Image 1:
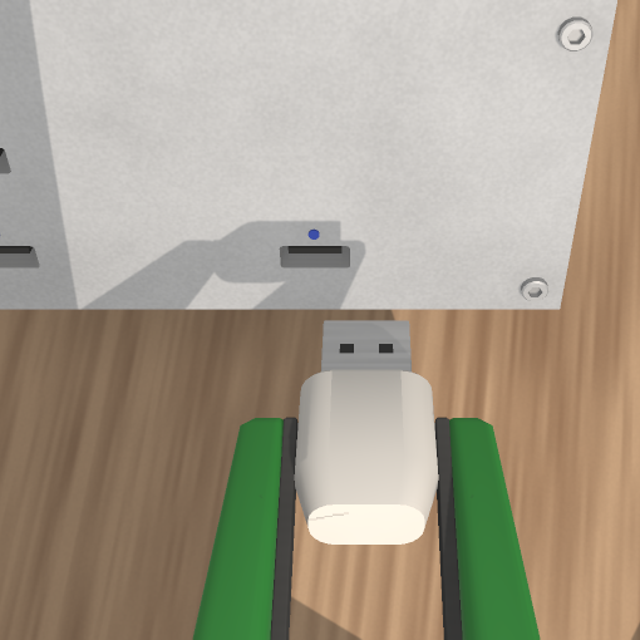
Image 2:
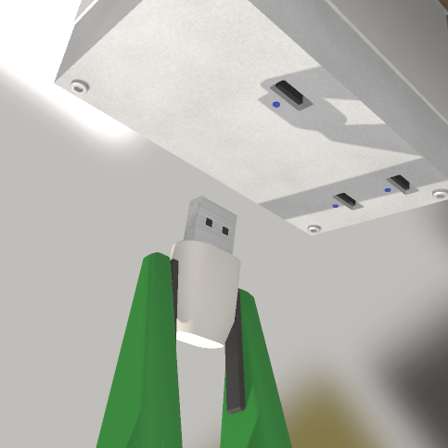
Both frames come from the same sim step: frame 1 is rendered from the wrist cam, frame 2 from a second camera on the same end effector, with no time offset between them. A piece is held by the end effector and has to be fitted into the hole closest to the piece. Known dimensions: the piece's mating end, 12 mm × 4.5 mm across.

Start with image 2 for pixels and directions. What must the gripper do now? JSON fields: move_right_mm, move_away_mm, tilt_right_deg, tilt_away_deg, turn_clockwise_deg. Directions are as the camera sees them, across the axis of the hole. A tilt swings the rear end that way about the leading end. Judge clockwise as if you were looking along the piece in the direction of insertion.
{"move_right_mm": 16.4, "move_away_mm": -3.9, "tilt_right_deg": 0, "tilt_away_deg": 0, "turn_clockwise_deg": 0}
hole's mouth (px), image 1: (315, 257)
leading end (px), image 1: (366, 331)
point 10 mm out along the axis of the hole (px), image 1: (312, 294)
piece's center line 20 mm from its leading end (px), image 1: (366, 442)
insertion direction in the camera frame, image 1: [0.00, -0.65, 0.76]
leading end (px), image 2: (214, 207)
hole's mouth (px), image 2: (291, 96)
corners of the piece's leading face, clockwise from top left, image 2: (189, 200), (201, 195), (237, 215), (225, 219)
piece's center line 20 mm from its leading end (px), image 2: (202, 286)
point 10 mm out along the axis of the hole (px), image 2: (289, 126)
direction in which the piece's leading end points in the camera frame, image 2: [0.14, -0.87, 0.47]
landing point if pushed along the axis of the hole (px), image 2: (229, 99)
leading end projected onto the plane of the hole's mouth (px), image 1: (366, 192)
